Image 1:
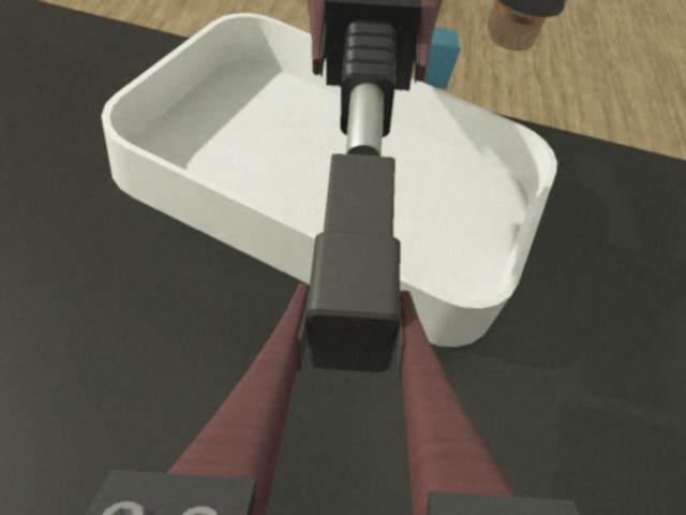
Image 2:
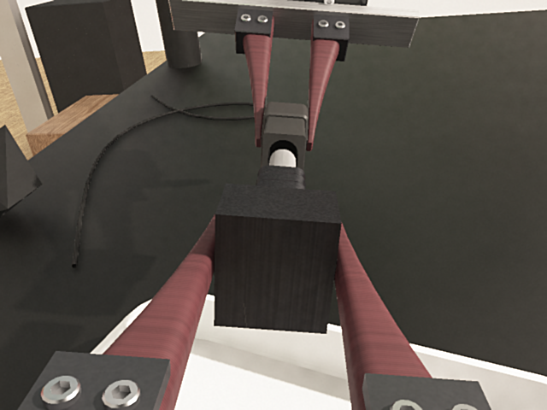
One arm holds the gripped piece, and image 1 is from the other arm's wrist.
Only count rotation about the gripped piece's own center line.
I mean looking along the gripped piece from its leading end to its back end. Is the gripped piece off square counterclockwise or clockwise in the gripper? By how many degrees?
0°

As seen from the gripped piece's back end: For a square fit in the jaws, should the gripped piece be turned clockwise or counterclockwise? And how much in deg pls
0°

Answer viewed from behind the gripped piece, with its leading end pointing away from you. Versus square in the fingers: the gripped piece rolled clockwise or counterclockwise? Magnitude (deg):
0°
